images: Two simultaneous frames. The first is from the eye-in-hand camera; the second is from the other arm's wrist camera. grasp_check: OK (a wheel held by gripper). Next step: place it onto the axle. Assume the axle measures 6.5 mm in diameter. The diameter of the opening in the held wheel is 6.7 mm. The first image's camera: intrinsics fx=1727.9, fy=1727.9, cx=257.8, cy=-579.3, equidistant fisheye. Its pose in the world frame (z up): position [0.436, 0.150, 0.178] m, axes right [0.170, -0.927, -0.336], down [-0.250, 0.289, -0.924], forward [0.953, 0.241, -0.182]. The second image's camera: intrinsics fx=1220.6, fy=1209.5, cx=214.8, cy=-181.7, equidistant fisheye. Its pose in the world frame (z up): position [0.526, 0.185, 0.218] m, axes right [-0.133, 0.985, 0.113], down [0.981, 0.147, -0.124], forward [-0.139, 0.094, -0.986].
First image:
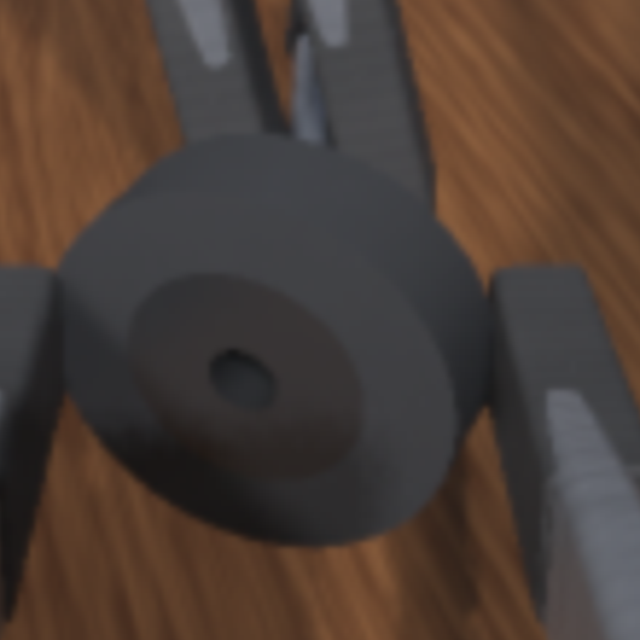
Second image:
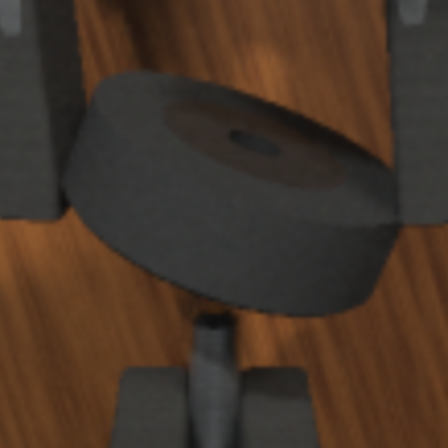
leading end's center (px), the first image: (298, 311)
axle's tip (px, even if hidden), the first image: (305, 246)
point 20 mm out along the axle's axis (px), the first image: (295, 364)
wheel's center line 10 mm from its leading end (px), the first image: (253, 366)
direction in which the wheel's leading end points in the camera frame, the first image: [0.42, -0.09, 0.91]
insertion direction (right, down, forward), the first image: [0.07, -0.10, 0.99]
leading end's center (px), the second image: (218, 232)
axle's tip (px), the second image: (214, 307)
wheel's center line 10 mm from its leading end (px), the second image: (247, 160)
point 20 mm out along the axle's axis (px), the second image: (214, 152)
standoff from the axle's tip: 9 mm
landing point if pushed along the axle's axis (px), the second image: (218, 303)
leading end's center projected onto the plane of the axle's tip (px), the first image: (303, 257)

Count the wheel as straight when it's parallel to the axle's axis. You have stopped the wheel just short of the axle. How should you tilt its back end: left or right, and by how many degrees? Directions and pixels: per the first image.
Right, 21°

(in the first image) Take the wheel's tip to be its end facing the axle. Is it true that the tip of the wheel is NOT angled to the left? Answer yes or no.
yes

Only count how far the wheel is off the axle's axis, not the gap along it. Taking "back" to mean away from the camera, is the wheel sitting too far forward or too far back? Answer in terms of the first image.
too far back

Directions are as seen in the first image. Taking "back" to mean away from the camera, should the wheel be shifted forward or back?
forward

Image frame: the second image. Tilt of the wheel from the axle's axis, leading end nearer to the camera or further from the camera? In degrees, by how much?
further, 5°

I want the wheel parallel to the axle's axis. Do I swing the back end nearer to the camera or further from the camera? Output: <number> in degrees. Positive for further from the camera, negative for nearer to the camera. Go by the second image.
+5
